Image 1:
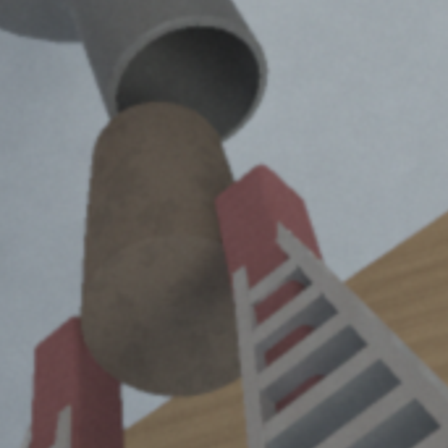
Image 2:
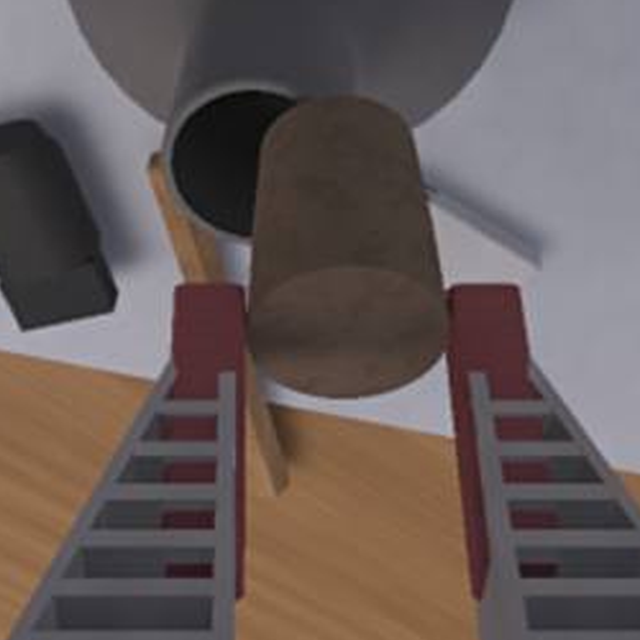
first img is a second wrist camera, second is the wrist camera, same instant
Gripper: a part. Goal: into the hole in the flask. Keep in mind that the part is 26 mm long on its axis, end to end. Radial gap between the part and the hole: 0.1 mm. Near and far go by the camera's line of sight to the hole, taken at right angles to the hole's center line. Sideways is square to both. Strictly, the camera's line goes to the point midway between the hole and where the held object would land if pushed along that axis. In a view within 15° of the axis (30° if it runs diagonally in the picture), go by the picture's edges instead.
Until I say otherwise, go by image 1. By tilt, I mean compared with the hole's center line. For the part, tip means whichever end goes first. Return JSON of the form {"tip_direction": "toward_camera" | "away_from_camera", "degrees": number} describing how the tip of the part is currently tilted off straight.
{"tip_direction": "away_from_camera", "degrees": 10}
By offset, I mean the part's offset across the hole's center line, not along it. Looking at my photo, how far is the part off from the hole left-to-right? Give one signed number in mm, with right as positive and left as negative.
-7 mm
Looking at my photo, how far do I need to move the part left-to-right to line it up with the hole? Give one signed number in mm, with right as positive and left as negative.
+7 mm
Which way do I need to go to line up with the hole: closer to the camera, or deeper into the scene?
Closer to the camera.
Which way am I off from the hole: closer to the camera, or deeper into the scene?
Deeper into the scene.
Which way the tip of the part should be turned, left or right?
It should be turned to the left.
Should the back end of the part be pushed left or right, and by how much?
Right, 9°
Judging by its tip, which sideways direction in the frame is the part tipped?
Right
